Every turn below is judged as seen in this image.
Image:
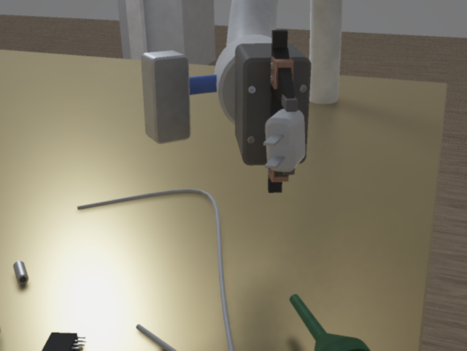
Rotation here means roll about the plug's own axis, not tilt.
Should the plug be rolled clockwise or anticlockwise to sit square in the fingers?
clockwise
